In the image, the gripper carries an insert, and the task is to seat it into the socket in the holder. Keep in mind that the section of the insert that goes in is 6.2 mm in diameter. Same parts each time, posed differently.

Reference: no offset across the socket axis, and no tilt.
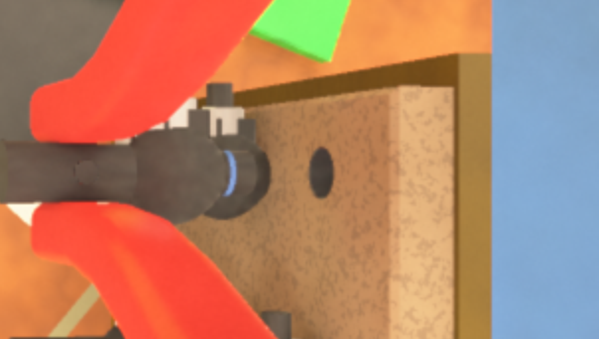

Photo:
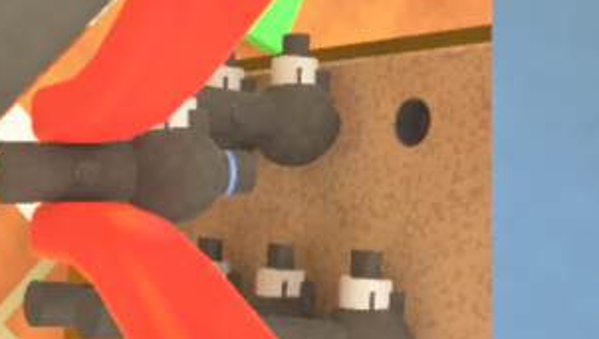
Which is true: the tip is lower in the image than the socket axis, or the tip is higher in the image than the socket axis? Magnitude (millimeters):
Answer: 10.0 mm lower
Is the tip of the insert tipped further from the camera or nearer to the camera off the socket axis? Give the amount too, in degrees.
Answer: 11° nearer
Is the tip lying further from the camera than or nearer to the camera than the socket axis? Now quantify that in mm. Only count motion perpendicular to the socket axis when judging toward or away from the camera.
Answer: 0.4 mm further
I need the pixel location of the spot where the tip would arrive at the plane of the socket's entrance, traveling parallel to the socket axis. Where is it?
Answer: [400, 188]

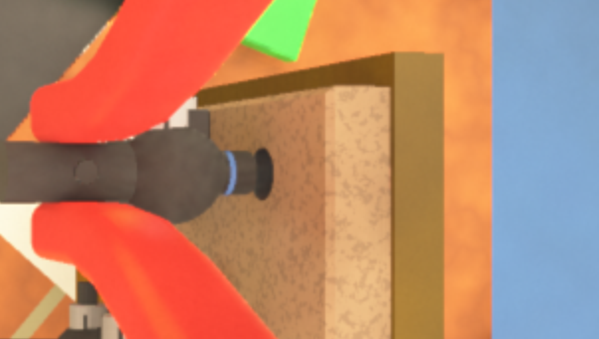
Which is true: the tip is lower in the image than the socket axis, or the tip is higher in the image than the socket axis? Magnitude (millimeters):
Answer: 0.2 mm higher
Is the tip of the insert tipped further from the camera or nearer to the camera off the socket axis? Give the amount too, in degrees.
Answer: 0°
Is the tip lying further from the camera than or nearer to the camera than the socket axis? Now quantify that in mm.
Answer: 0.1 mm further
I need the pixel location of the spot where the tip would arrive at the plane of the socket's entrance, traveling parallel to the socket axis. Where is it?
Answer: [261, 172]

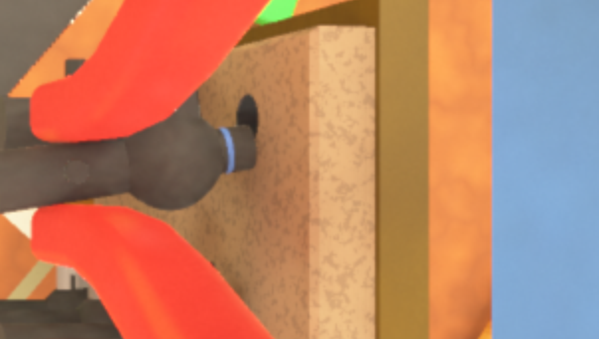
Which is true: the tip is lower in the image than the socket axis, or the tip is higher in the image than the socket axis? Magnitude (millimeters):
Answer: 3.6 mm lower
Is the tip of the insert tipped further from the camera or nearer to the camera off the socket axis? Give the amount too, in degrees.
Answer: 7° nearer
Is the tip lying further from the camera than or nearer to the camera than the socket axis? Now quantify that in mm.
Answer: 2.5 mm nearer
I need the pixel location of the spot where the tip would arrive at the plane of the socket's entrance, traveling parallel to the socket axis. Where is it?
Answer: [254, 147]

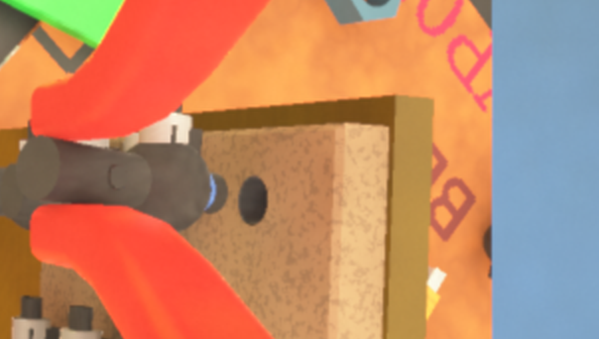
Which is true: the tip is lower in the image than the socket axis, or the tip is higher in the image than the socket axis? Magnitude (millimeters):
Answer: 0.8 mm higher
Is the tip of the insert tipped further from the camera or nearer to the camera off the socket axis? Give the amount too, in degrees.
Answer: 16° further
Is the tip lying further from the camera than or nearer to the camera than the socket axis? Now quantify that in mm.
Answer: 2.4 mm further
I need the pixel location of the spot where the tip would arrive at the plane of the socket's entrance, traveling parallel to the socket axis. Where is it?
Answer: [243, 195]

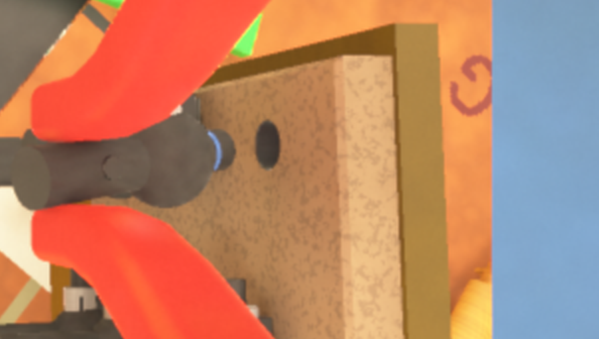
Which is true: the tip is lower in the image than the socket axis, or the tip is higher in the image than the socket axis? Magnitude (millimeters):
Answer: 0.5 mm lower
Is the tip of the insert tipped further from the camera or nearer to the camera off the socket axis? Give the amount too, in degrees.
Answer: 17° further
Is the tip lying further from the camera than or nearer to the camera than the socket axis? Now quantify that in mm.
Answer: 1.1 mm further
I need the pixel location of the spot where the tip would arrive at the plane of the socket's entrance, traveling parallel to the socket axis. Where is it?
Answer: [263, 148]

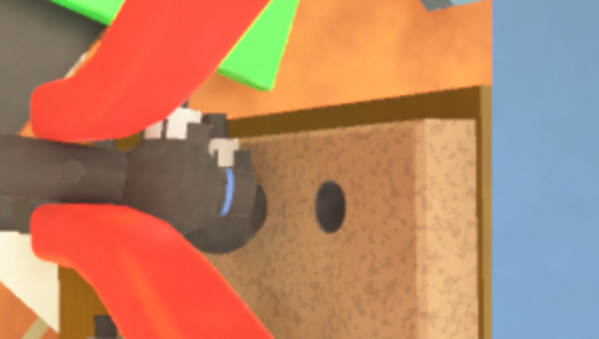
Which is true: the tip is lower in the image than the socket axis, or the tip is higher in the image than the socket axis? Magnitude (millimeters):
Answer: 1.6 mm higher
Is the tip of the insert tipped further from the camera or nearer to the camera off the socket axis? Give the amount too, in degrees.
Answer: 17° nearer
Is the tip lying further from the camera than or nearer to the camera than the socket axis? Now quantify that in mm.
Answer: 1.0 mm further
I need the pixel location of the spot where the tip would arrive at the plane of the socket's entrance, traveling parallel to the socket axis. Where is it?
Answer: [325, 195]

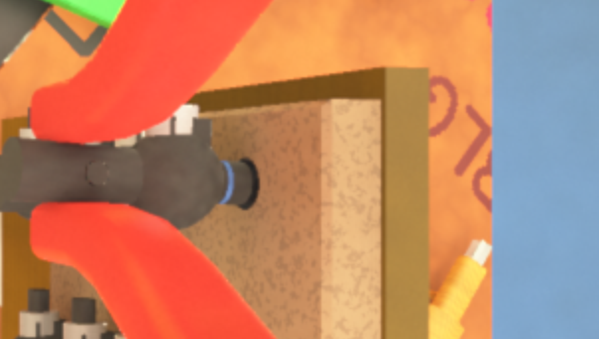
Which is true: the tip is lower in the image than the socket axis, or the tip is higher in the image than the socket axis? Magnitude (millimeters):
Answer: 0.0 mm
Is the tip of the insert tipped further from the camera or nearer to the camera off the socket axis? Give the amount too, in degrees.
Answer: 0°
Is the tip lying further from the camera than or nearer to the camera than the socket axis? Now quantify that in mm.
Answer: 0.3 mm further
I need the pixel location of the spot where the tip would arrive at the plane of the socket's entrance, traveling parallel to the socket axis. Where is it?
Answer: [243, 183]
